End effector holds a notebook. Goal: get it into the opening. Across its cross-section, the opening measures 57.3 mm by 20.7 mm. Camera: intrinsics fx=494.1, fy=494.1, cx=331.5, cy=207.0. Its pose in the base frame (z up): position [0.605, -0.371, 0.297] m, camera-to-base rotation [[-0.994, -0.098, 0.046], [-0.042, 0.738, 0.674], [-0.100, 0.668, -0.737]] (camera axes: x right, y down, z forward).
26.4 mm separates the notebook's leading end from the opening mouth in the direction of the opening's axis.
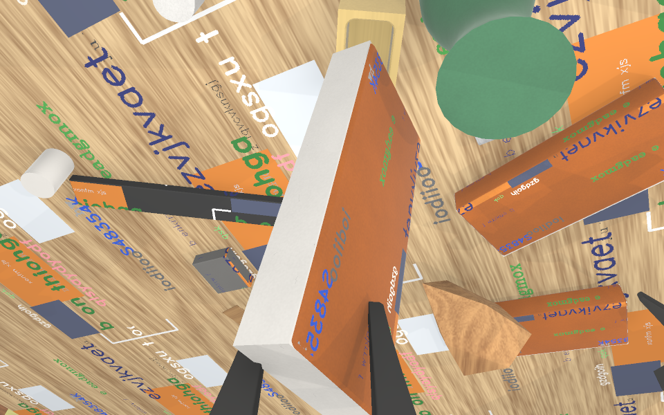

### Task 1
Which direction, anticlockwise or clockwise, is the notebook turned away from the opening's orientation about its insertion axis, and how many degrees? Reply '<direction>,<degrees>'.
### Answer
anticlockwise,29.2

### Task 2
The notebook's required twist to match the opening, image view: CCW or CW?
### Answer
CW

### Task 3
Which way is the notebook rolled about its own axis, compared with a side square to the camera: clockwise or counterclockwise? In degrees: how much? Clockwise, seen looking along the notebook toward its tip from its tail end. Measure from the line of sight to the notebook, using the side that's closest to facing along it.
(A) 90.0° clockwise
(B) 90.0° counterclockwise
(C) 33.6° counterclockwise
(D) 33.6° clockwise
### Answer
C

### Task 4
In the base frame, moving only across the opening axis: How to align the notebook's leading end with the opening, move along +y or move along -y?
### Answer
+y

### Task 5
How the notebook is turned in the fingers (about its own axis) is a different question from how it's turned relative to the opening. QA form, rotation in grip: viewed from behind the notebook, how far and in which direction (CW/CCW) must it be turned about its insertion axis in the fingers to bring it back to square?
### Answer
30.5° CW

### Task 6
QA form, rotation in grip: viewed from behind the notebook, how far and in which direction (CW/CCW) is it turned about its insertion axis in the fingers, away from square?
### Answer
30.5° CCW

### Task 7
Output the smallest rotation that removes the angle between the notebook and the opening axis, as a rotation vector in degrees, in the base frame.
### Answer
[9, -5, 0]

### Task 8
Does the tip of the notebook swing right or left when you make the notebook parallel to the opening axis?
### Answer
left

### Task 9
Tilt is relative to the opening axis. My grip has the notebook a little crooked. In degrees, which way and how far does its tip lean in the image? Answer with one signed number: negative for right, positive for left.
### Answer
-5.5°

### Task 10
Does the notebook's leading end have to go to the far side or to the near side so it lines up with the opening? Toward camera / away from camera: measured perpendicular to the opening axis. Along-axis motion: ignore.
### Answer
far side

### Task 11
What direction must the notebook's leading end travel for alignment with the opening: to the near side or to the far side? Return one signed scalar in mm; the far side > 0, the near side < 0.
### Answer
5.2

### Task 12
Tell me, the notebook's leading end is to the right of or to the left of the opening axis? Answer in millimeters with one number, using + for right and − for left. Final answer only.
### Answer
7.1

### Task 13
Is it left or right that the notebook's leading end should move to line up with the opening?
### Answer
left

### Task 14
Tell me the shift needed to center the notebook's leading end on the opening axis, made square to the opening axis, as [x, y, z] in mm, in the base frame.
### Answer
[7.0, 5.4, 0.0]

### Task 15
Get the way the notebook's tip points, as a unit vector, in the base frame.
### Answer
[-0.09, -0.15, -0.98]

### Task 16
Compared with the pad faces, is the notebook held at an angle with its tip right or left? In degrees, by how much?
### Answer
right, 9.5°

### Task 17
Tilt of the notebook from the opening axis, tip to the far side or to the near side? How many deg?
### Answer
near side, 8.7°

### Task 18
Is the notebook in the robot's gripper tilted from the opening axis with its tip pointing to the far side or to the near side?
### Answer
near side
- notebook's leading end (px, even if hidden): (379,100)
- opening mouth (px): (365,81)
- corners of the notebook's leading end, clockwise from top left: (333,54), (370,41), (420,141), (386,149)
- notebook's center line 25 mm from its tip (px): (370,140)
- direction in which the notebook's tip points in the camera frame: [0.20, -0.76, 0.62]
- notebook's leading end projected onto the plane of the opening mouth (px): (381,72)
